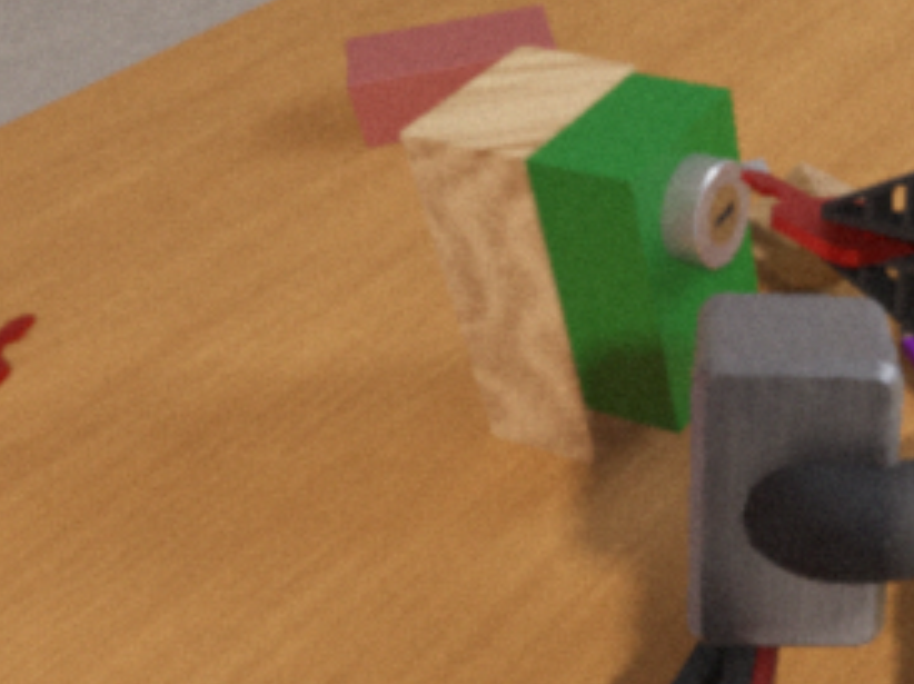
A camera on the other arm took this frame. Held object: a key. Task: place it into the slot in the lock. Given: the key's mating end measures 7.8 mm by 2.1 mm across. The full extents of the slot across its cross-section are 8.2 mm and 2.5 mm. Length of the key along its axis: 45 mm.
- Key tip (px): [744, 173]
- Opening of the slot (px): [724, 215]
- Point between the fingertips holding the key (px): [829, 225]
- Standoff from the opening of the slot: 2.6 mm
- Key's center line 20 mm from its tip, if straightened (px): [827, 189]
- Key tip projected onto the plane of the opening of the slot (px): [733, 171]
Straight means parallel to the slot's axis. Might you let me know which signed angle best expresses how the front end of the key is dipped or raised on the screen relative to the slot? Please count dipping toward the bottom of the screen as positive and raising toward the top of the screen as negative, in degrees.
-13°
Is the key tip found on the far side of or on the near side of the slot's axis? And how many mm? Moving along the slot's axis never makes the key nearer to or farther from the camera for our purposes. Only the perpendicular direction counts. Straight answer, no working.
0.5 mm to the far side
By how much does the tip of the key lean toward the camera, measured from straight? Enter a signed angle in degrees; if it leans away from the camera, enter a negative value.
-18°
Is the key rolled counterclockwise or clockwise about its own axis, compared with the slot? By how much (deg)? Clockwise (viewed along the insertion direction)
Unclear from this view: somewhere between 47° clockwise and 4° clockwise. A closer look or another angle would help.
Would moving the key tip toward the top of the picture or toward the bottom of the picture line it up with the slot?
Down
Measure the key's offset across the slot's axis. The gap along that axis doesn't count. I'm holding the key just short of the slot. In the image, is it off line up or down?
up
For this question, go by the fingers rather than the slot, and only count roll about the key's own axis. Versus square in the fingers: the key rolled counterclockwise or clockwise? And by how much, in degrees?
Unclear from this view: somewhere between 22° clockwise and 21° counterclockwise. I'd look again from closer, or from another side.
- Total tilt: 22°
